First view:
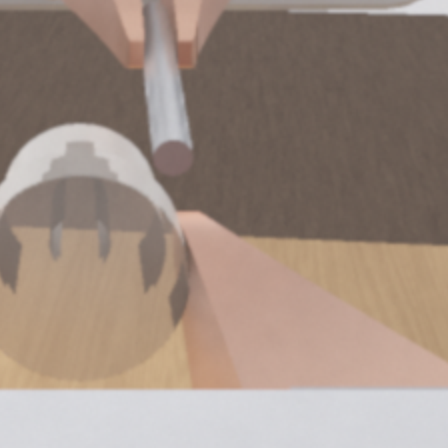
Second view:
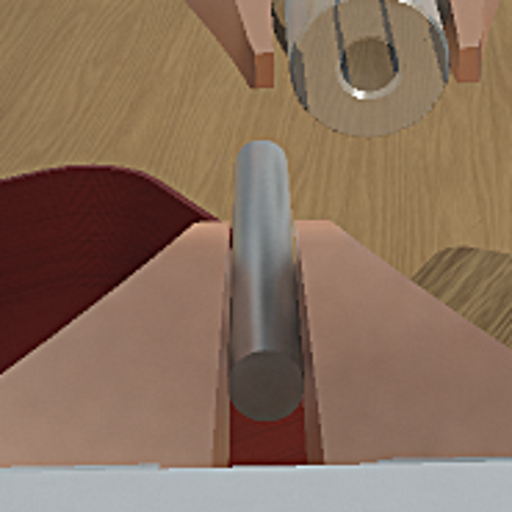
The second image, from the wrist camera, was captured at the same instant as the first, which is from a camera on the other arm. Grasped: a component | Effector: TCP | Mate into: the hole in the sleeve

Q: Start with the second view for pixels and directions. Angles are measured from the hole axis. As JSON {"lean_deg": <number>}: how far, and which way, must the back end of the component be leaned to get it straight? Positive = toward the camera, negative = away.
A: {"lean_deg": -11}
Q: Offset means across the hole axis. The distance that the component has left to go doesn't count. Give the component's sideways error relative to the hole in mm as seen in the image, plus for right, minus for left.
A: -10.9 mm
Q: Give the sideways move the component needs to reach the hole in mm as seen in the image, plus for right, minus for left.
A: +10.9 mm
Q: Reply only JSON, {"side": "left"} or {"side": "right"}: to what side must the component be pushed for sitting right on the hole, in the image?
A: {"side": "right"}
